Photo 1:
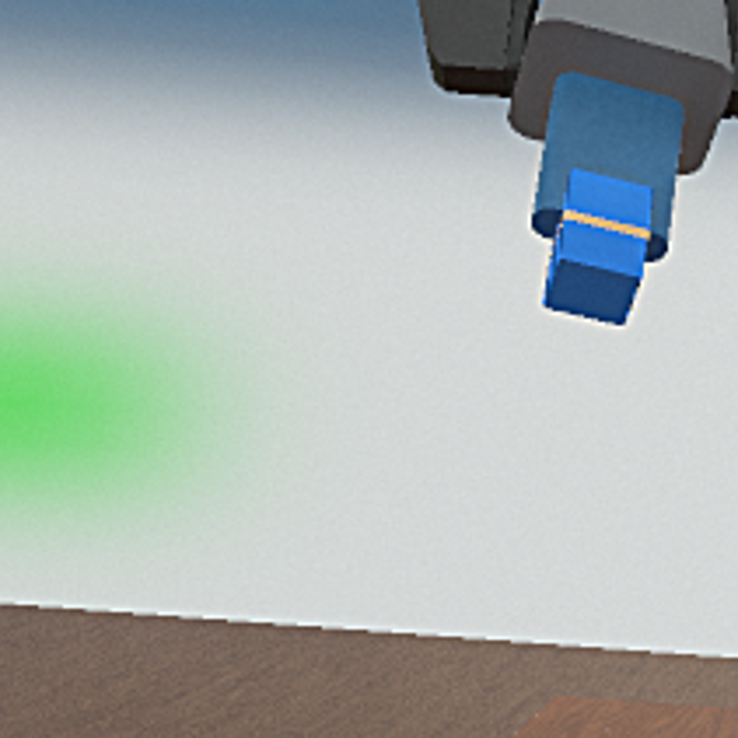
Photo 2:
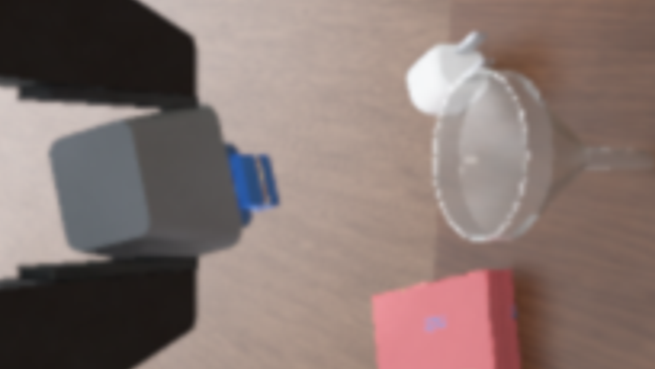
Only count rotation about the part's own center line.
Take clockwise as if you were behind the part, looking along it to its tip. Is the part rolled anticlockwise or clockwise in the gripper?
anticlockwise
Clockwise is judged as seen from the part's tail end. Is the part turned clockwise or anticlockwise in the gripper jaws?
anticlockwise
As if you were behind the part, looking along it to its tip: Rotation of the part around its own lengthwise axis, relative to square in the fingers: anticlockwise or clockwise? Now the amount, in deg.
anticlockwise, 14 degrees
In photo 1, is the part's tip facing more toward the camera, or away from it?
toward
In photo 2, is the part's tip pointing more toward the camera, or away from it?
away
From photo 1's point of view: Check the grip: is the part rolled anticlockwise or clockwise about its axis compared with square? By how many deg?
clockwise, 14 degrees
